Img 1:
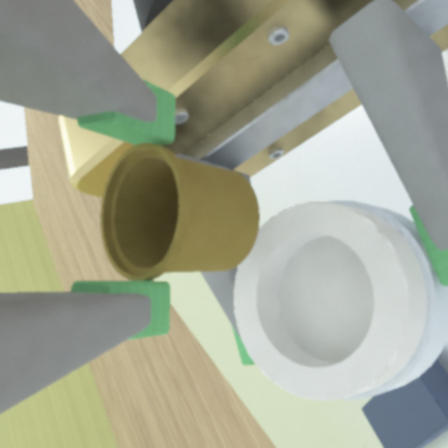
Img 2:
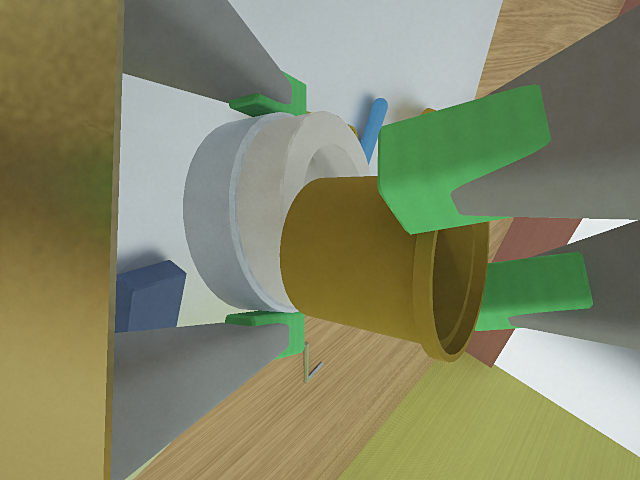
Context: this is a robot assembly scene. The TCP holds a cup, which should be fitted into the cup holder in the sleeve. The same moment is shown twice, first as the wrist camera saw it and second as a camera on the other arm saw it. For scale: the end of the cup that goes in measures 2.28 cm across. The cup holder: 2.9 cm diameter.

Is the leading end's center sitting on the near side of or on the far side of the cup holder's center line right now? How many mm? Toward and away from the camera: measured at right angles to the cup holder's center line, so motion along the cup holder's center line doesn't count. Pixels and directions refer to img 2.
23.4 mm to the near side
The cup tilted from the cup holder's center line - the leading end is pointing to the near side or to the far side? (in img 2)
Far side
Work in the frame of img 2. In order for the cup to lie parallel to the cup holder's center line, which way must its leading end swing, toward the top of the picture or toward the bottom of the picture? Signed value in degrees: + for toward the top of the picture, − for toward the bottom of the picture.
-6
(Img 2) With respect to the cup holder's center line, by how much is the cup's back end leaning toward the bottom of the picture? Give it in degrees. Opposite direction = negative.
+6
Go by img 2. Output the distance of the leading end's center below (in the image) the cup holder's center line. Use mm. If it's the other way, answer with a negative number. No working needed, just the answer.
+6.9
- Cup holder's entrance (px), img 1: x=310, y=299
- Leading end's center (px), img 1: x=222, y=220
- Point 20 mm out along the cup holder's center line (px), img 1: x=256, y=302
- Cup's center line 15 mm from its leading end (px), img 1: x=170, y=215
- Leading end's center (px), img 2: x=323, y=247
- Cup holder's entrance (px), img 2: x=337, y=210
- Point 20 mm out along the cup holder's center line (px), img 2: x=427, y=204
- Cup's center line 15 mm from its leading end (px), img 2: x=408, y=256
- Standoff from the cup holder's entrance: 9.4 mm
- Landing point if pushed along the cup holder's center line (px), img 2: x=276, y=248
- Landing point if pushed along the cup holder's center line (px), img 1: x=247, y=223
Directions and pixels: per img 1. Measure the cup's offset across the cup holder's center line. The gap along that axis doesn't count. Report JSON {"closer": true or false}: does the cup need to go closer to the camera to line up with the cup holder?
{"closer": true}
